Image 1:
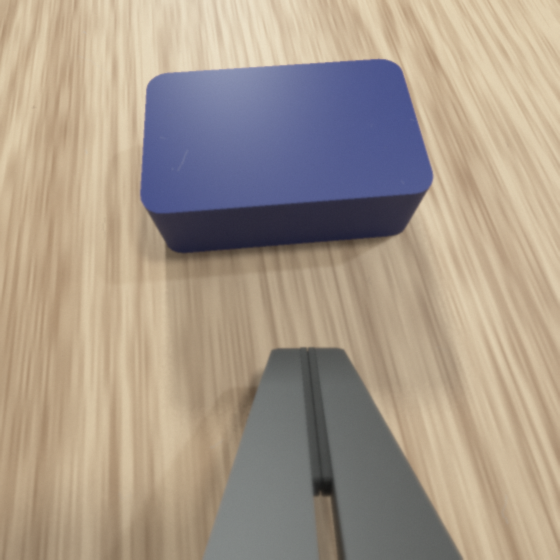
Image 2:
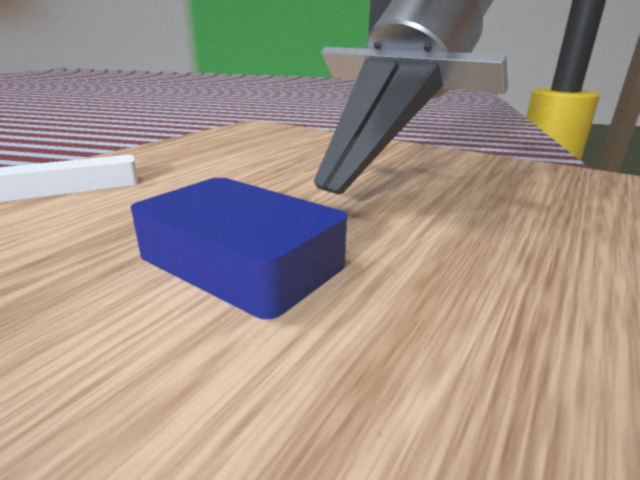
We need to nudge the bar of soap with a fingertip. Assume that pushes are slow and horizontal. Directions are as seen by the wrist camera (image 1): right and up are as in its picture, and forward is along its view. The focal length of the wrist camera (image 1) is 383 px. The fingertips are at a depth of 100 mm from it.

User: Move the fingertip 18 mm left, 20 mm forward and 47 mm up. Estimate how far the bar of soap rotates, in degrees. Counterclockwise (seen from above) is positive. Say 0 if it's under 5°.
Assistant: -11
